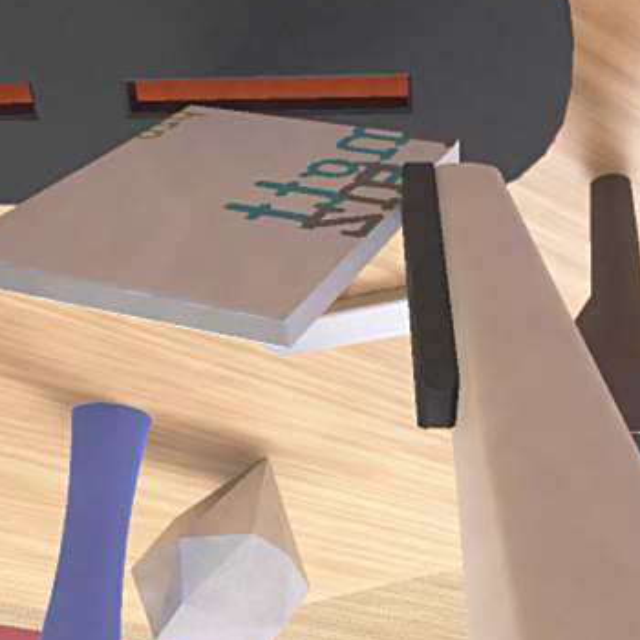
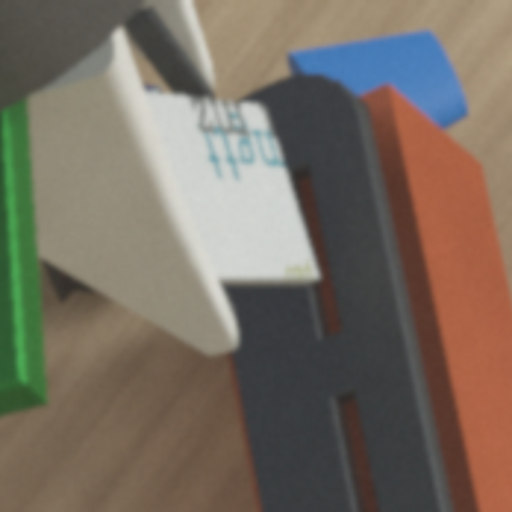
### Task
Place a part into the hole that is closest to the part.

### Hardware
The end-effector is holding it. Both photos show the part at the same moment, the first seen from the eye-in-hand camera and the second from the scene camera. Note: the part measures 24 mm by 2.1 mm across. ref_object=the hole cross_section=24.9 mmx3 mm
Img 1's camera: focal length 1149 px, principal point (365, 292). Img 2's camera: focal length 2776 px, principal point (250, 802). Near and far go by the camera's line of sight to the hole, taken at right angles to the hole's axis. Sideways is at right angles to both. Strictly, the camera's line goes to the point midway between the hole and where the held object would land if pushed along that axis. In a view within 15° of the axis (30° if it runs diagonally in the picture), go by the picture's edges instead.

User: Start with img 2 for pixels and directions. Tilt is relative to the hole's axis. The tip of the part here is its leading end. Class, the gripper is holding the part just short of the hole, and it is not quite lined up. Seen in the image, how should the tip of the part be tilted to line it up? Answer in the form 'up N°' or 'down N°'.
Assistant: down 15°

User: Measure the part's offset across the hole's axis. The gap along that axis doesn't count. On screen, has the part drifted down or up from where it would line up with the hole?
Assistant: Up

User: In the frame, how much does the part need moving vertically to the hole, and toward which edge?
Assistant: 3.8 mm, toward the bottom edge

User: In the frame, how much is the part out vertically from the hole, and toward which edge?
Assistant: 3.8 mm, toward the top edge

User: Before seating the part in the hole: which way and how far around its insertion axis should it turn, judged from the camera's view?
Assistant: counterclockwise 2°

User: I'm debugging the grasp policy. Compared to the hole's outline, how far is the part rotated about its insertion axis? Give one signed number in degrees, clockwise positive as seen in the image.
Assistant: 2°

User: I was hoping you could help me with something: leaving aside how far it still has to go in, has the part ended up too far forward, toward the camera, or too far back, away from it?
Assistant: back

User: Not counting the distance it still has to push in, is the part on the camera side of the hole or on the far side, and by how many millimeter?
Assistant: On the far side, 4.0 mm.

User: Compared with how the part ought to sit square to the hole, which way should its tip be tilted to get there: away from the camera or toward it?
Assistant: Toward it

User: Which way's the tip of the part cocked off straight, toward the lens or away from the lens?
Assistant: Away
